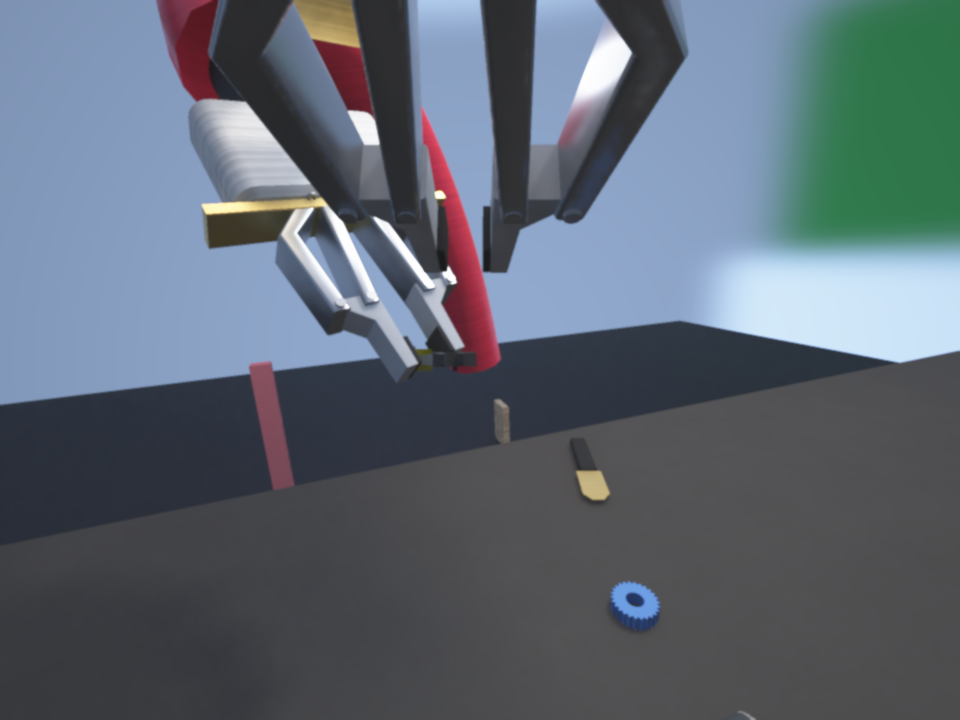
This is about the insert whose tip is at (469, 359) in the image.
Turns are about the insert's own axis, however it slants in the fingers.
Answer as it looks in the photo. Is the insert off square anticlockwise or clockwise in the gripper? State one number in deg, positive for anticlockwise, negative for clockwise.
-17

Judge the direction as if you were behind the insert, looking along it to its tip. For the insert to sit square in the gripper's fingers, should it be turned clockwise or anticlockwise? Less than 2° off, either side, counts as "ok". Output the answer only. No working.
clockwise

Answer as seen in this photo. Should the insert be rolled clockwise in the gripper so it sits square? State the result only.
no

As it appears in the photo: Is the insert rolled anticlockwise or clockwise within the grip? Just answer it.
clockwise
